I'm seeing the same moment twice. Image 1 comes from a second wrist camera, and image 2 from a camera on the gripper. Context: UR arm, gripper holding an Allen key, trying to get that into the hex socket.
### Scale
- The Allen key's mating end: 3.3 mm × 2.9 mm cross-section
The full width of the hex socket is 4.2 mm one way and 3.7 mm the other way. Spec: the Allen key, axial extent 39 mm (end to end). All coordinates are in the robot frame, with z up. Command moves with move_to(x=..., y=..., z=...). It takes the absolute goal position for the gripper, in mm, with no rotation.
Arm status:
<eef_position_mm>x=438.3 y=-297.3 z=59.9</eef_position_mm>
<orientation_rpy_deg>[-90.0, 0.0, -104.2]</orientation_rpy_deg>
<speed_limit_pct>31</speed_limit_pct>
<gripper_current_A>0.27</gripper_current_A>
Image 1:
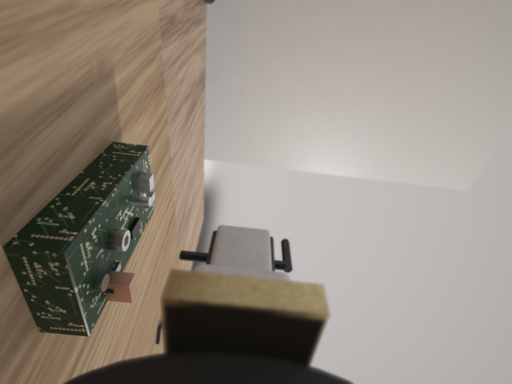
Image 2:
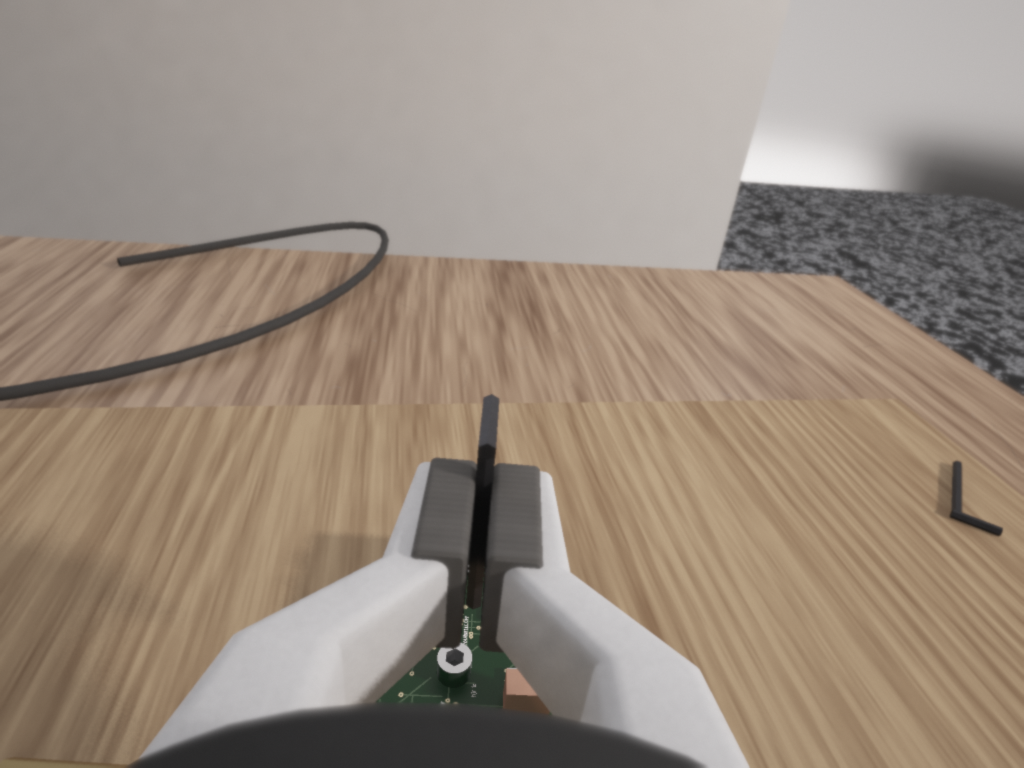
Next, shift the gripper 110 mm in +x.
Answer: move_to(x=548.3, y=-297.3, z=59.9)
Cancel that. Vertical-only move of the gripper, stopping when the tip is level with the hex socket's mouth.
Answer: move_to(x=438.3, y=-297.3, z=41.4)
